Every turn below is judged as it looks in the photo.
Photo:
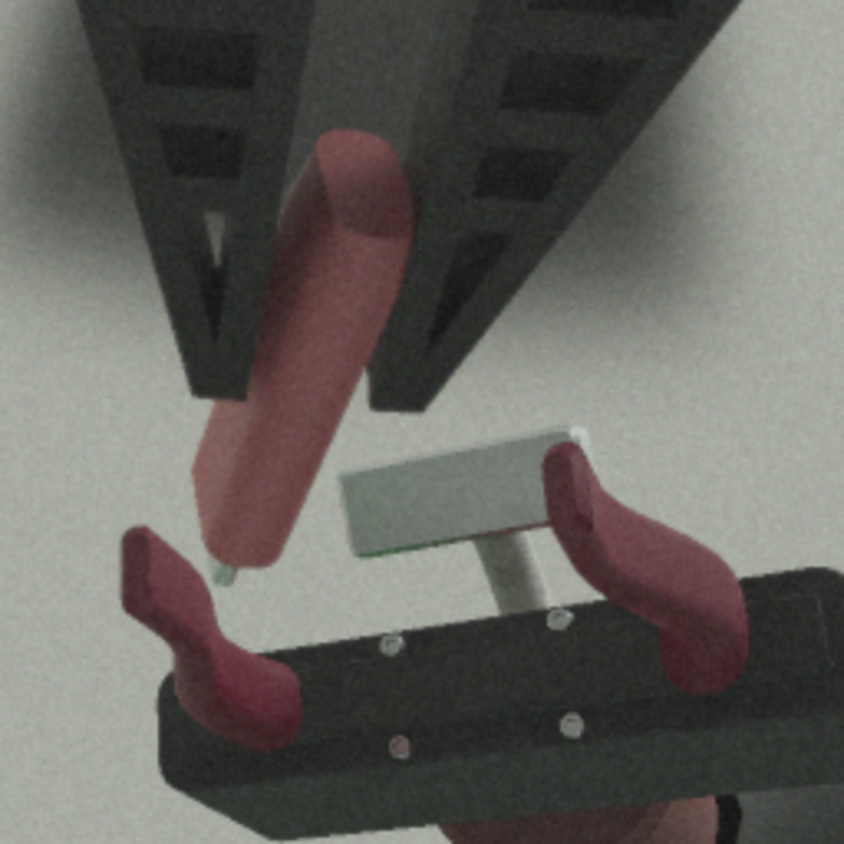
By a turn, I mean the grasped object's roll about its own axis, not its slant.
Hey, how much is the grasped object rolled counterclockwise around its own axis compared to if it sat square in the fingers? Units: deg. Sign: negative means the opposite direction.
9
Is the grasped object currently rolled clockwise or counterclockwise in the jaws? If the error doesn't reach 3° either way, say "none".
counterclockwise
